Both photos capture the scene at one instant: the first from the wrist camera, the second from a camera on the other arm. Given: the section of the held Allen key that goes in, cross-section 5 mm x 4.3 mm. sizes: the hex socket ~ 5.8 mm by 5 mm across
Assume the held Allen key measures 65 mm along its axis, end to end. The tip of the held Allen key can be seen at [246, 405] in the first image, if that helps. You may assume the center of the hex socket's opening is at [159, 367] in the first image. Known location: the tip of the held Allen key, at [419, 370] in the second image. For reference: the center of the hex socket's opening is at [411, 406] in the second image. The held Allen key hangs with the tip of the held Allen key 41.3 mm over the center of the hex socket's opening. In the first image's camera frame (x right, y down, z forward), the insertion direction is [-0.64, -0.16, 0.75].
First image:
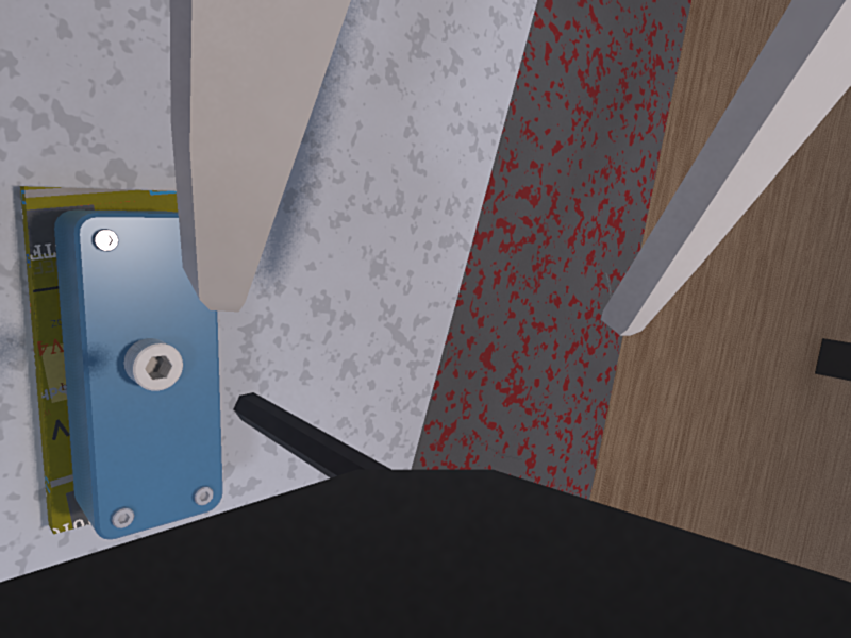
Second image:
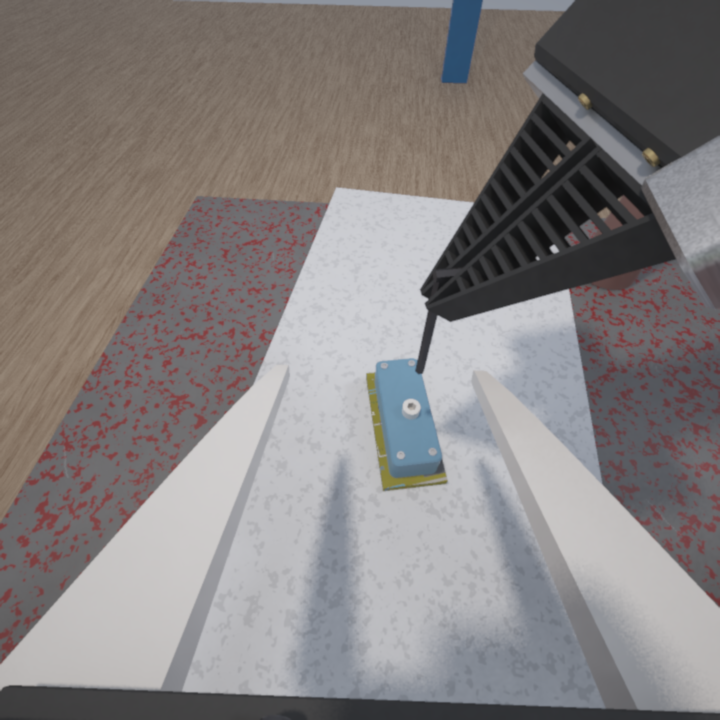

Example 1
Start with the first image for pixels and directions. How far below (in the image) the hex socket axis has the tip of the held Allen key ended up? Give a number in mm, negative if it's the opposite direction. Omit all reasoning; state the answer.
-2.5
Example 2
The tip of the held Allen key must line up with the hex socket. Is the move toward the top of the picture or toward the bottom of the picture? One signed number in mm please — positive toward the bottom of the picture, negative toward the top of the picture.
2.5
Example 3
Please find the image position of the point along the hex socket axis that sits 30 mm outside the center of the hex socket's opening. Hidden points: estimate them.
[213, 403]
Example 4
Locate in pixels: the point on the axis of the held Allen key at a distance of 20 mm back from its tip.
[306, 442]
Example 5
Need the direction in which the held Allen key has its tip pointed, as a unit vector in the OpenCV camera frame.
[-0.64, -0.16, 0.75]
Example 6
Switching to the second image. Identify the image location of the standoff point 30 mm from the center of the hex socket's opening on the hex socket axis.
[418, 378]
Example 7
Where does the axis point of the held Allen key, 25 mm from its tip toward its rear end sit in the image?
[426, 339]
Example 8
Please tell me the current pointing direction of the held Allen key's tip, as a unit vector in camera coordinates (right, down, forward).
[0.00, 0.58, 0.81]
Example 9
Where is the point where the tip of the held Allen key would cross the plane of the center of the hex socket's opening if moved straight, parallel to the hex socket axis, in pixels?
[410, 410]
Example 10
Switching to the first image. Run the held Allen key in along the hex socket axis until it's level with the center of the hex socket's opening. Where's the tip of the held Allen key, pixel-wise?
[163, 355]
